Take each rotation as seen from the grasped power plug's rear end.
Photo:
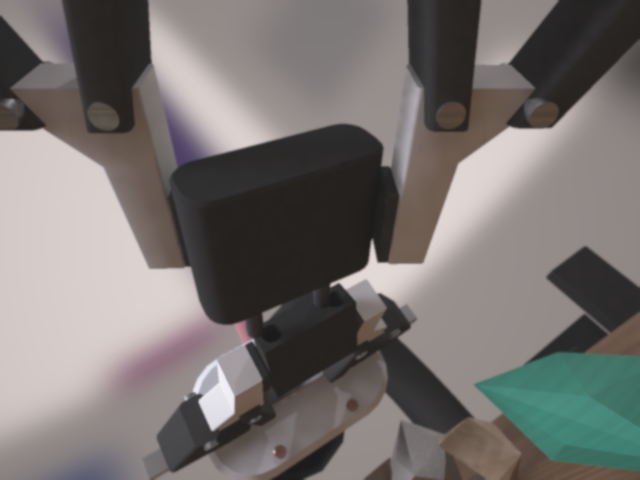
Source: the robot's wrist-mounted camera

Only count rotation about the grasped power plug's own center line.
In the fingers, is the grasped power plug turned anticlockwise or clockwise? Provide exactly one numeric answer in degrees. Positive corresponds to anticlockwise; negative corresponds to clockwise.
28
